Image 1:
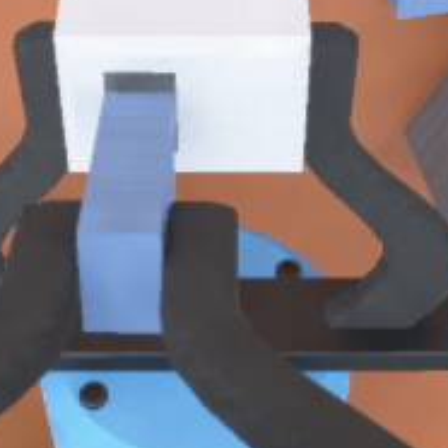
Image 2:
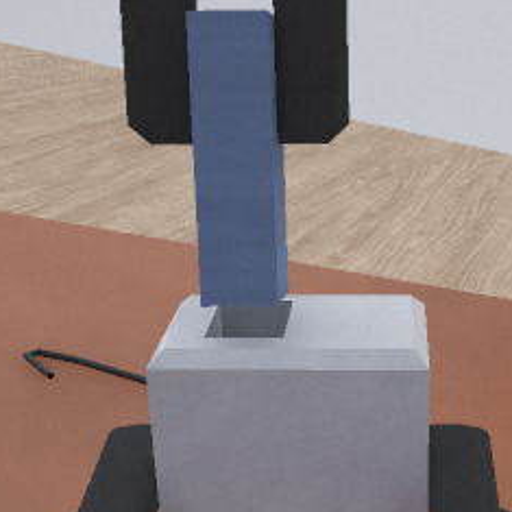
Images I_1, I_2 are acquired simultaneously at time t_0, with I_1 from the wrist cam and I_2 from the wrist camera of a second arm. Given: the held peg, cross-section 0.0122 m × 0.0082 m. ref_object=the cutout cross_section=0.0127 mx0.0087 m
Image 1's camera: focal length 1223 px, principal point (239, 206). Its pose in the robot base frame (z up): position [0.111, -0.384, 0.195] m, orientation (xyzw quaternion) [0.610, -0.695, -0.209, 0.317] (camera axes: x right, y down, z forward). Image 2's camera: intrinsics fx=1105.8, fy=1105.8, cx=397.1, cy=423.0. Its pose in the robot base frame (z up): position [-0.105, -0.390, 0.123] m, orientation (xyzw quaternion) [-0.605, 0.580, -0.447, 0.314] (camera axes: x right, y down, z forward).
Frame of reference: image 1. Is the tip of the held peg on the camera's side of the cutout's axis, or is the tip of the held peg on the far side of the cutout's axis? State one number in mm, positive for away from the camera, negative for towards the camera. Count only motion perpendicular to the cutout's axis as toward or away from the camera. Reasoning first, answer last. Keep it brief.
Image 1: tip at (140, 137), cutout at (141, 113)
Image 2: tip at (246, 299), cutout at (250, 318)
Let g be the gap along the axis, d the offset away from image 1's camera, and s the offset to the right in image 1
s ≈ 0.1 mm
In image 1 it looks 3.0 mm out along the axis: 0.64 g + 0.77 d = 3.0
In image 2 it looks 2.2 mm out along the axis: 0.94 g - 0.32 d - 0.08 s = 2.2
Solving: g = 2.9 mm, d = 1.5 mm
Answer: 1.5
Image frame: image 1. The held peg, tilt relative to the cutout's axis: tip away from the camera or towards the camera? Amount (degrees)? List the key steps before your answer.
If it were straight, the held peg would be seen about 41° from end-on
It's seen about 30° from end-on
Its tail end leans 41 - 30 = 11° towards the camera, so its tip points away from the camera
Answer: away, 11°
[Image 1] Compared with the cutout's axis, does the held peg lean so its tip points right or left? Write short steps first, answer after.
Tip at (140, 137)
20 mm back along its center line: (128, 229)
If it were straight, that would be at (132, 258)
The difference has a component of 5.7 px left
At about 9.25 px/mm, that's 5.7 / 9.25 = 0.6 mm
Its tail end leans asin(0.6 / 20) = 2° that way, so its tip points right
Answer: right
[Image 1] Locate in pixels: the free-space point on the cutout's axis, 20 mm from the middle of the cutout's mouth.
(133, 230)
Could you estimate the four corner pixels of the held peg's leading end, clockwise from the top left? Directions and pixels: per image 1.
(104, 92), (173, 93), (175, 181), (108, 180)
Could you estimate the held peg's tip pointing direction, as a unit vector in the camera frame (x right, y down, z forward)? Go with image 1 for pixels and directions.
[0.00, -0.54, 0.84]
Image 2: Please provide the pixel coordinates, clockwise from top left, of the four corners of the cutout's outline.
(220, 300), (292, 300), (283, 337), (203, 337)
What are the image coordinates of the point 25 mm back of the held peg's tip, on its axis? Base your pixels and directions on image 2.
(237, 65)
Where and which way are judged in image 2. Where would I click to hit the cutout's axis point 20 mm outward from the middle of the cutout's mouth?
(240, 141)
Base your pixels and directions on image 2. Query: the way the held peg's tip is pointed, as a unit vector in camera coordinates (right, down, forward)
[0.01, 0.97, 0.23]
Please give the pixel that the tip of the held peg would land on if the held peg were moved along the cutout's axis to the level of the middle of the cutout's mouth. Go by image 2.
(248, 322)
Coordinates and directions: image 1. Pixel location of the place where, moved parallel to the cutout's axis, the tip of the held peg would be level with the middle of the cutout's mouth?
(141, 122)
